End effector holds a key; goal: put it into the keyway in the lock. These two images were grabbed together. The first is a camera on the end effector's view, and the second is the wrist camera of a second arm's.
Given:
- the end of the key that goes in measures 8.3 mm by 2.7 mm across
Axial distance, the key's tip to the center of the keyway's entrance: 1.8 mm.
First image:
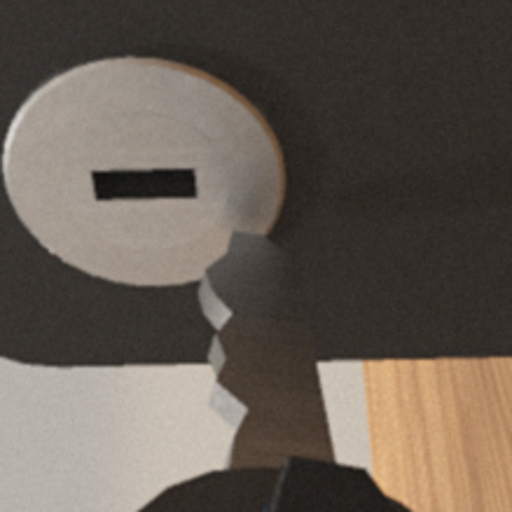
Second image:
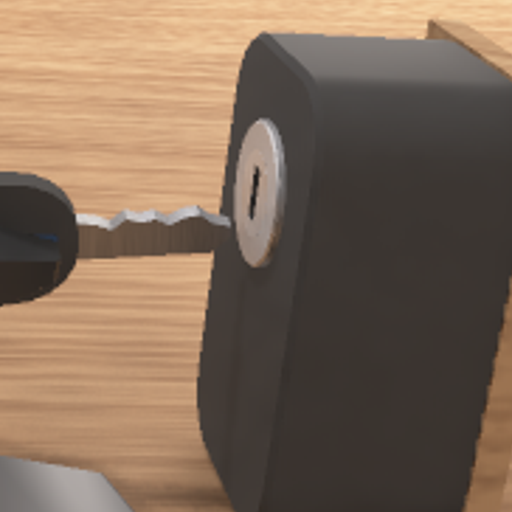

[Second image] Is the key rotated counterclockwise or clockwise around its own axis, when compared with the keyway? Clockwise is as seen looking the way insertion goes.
clockwise
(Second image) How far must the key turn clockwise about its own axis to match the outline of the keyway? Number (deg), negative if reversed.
-17
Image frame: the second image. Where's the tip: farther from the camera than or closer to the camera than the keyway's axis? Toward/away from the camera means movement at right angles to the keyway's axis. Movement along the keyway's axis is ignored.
farther
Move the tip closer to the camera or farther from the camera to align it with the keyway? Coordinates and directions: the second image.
closer
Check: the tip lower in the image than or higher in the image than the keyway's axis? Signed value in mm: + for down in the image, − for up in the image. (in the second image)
6
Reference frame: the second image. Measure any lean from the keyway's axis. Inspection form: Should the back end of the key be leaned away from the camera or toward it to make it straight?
The back end should be leaned 4° toward the camera.
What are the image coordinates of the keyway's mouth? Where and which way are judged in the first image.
(144, 184)
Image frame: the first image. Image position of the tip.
(242, 243)
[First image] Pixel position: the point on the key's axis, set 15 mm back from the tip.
(261, 373)
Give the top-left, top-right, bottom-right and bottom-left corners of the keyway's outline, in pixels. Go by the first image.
(90, 170), (195, 167), (198, 197), (95, 200)
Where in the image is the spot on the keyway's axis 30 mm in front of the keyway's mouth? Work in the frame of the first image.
(101, 467)
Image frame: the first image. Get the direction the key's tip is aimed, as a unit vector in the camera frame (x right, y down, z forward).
[-0.11, -0.66, 0.75]
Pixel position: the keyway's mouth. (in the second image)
(254, 193)
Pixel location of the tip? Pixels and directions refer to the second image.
(229, 227)
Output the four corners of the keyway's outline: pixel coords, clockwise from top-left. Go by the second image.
(255, 164), (260, 171), (253, 222), (248, 215)
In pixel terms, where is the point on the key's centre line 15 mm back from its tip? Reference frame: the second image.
(139, 232)
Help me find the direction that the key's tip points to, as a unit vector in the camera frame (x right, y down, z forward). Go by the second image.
[1.00, -0.06, 0.01]
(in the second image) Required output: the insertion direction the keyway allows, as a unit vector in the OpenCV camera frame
[1.00, 0.04, 0.08]
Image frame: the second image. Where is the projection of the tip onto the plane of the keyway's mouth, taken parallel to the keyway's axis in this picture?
(239, 227)
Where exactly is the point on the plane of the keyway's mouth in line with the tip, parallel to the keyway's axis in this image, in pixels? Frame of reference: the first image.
(243, 230)
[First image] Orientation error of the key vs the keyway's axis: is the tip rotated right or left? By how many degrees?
7 deg left
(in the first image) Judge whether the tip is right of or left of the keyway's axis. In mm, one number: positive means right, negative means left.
9
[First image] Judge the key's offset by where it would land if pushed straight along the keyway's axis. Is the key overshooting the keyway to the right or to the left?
right
